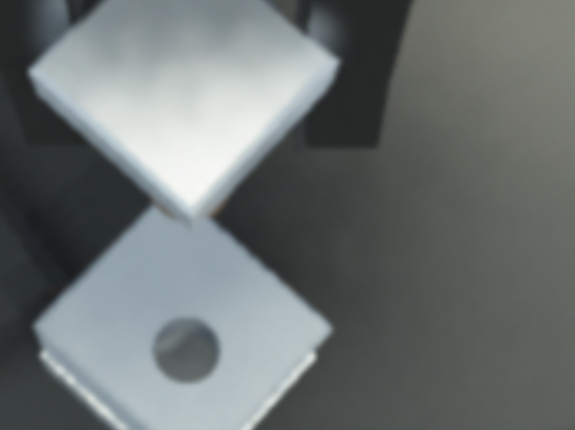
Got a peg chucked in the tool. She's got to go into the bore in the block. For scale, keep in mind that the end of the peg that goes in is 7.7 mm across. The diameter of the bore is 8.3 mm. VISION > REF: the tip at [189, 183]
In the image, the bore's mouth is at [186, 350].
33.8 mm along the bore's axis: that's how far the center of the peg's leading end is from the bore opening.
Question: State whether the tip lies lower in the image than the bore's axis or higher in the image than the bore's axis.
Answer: Higher
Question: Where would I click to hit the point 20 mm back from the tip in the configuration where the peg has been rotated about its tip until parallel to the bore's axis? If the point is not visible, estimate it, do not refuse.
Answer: [201, 96]
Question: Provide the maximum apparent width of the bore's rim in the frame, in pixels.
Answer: 68
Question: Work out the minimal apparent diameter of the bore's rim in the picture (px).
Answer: 67
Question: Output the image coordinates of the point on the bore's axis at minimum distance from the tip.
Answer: [202, 280]
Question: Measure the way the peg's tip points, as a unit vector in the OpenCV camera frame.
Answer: [-0.04, 0.14, 0.99]
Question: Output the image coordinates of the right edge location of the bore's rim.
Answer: [221, 350]
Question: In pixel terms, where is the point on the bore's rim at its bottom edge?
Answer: [186, 384]
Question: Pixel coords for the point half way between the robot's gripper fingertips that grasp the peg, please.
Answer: [205, 116]
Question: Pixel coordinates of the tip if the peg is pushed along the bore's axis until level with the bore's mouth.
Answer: [176, 275]
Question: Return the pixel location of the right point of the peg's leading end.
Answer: [222, 184]
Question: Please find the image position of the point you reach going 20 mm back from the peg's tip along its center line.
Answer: [186, 117]
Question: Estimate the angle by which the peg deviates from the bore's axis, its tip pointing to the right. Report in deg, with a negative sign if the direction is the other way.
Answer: 3.1
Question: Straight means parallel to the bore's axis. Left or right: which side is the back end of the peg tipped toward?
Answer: Left
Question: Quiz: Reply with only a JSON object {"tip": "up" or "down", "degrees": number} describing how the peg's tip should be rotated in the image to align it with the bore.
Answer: {"tip": "down", "degrees": 4.9}
